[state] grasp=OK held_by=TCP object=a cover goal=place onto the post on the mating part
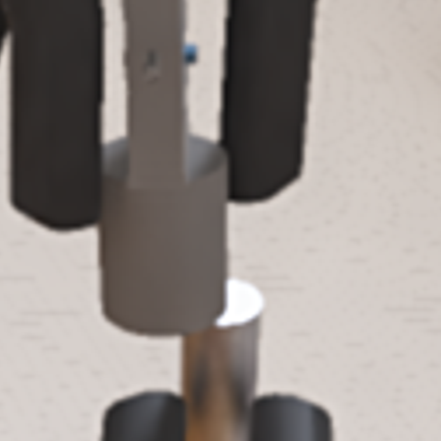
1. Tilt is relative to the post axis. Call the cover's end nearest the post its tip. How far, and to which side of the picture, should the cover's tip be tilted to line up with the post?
2.1° to the left
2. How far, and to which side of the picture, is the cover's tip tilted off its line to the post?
2.1° to the right
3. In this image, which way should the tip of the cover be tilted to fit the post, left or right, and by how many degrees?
Left, 2.1 degrees
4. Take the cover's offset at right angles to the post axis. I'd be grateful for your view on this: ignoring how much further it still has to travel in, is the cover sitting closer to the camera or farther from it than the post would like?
closer
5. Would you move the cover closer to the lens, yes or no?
No
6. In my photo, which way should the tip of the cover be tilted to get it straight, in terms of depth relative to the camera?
Away from the camera
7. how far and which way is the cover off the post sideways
5.0 mm left
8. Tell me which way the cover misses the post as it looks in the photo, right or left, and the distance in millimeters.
Left, 5.0 millimeters
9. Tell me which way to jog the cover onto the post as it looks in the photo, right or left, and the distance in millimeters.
Right, 5.0 millimeters
